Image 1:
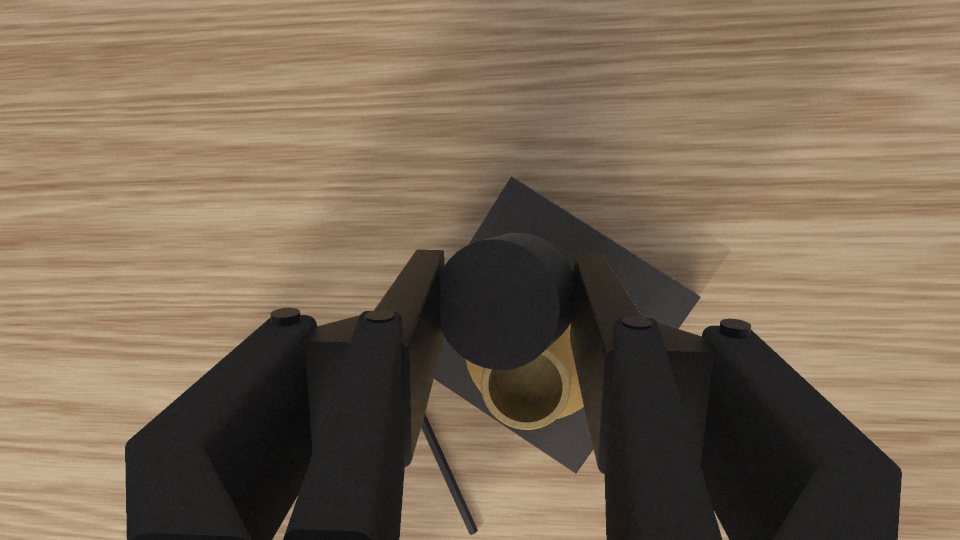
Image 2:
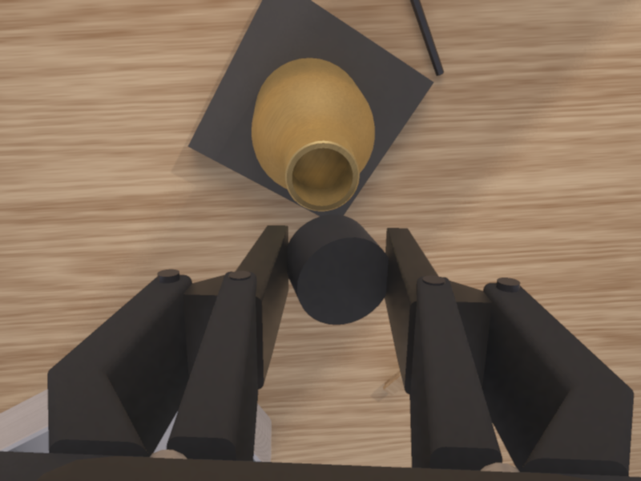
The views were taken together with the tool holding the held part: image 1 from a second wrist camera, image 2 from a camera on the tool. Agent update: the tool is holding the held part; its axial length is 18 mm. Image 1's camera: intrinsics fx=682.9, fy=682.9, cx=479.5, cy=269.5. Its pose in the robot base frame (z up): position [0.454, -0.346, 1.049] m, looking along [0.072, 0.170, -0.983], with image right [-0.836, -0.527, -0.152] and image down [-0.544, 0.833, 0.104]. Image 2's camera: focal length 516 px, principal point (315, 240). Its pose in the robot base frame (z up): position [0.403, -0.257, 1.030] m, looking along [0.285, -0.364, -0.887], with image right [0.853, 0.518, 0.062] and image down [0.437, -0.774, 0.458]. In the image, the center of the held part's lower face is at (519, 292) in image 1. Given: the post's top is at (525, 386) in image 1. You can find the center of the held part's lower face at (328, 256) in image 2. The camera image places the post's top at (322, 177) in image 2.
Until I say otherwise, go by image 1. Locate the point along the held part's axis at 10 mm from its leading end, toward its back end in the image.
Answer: (506, 299)
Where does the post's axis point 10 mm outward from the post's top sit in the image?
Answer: (521, 397)
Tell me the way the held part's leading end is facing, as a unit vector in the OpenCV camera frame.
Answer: [0.35, -0.13, 0.93]
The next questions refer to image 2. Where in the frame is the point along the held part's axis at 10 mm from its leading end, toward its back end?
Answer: (337, 270)
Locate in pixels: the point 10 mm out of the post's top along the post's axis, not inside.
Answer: (325, 189)
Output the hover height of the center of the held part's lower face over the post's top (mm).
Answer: 5.1
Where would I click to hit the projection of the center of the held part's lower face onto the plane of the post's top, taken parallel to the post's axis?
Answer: (326, 248)
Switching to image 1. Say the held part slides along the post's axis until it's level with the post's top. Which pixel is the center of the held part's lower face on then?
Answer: (521, 289)
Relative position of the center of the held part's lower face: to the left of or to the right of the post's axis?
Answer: left
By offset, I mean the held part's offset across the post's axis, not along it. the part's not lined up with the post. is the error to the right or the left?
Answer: to the left
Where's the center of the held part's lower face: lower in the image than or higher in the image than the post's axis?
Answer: higher
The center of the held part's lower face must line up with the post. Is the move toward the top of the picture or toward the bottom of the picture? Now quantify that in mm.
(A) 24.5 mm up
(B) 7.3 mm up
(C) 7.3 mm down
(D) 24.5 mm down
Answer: D
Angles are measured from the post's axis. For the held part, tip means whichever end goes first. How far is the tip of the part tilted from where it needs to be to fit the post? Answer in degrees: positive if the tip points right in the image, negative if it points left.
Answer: +12°
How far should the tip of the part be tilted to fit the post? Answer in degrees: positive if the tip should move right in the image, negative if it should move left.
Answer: -12°
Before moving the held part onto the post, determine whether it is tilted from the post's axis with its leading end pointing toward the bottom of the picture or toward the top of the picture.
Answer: up
